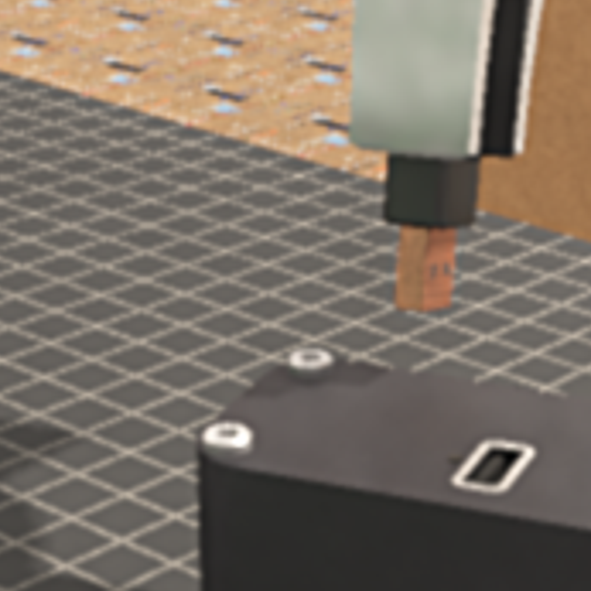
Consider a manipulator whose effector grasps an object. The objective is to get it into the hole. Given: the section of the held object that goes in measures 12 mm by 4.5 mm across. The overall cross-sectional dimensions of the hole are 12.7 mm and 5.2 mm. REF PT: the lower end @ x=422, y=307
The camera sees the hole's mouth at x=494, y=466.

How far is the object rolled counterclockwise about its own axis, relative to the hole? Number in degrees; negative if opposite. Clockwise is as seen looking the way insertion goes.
-0.9
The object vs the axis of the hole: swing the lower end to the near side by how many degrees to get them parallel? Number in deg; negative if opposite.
-15.2
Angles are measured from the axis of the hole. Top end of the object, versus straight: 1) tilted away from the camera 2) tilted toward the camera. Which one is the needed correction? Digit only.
2
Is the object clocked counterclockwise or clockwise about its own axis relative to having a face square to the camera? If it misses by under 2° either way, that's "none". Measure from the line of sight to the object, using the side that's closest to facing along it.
Clockwise
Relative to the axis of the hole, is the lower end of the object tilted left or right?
Left
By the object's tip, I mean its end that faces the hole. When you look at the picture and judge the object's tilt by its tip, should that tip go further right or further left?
The tip should go further right.
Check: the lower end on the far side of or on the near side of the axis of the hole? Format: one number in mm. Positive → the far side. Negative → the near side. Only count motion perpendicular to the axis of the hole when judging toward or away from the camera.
33.2
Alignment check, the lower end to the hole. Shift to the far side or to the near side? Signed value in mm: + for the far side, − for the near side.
-33.2
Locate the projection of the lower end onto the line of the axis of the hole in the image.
x=496, y=401
